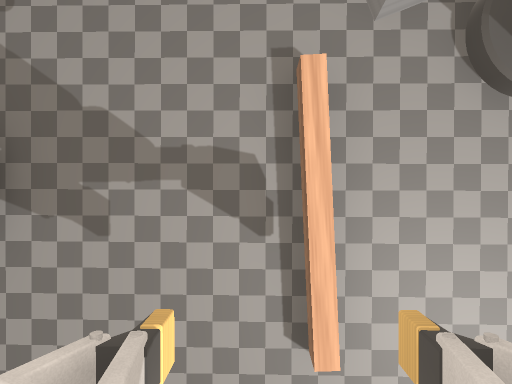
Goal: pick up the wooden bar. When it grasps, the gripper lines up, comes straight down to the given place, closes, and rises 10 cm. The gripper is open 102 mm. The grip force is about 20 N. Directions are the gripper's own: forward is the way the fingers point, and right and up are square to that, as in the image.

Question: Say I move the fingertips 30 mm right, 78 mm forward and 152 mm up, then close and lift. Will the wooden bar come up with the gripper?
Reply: Yes
